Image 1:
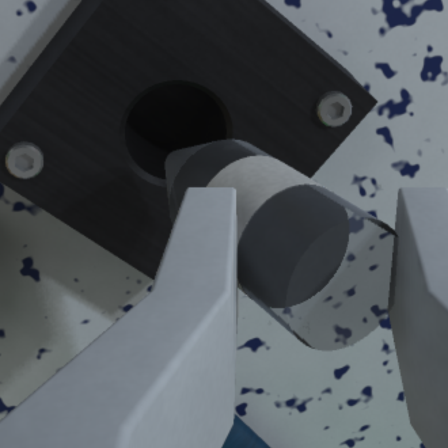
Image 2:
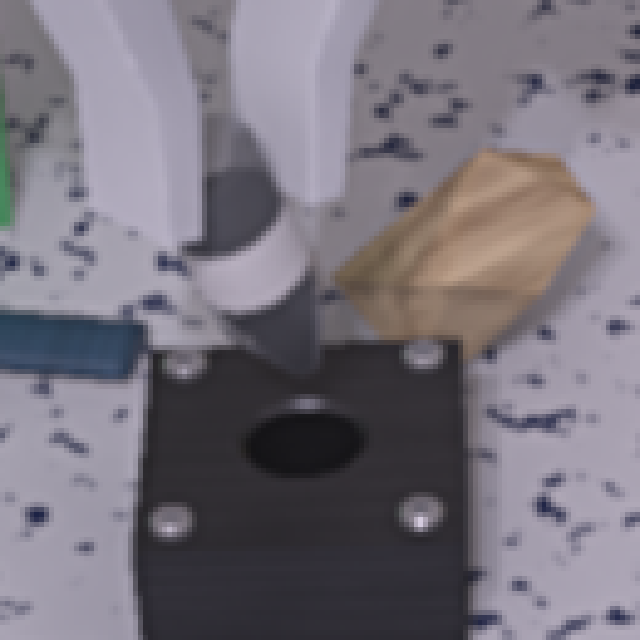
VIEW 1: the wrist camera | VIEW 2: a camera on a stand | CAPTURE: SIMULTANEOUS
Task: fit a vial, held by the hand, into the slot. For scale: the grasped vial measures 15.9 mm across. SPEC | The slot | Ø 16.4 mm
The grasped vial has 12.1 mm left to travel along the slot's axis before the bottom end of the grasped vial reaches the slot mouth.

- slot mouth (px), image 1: [176, 135]
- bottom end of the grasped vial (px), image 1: [177, 162]
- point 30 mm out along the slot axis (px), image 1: [198, 213]
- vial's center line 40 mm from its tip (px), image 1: [331, 273]
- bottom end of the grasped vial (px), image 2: [304, 364]
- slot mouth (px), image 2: [304, 438]
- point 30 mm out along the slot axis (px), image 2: [288, 259]
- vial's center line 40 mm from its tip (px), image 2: [206, 175]
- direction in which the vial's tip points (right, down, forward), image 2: [0.30, 0.58, 0.75]
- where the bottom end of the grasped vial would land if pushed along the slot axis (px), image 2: [310, 435]
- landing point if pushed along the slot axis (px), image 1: [169, 135]

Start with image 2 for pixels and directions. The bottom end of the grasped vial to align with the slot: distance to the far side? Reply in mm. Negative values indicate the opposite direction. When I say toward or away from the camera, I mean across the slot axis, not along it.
-0.6

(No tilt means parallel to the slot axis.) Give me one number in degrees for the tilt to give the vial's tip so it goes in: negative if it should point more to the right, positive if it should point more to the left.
+15°

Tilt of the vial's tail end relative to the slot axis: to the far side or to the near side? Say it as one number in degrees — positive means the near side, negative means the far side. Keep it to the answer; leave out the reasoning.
+13

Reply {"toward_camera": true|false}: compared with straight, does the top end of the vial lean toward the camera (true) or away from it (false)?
{"toward_camera": true}
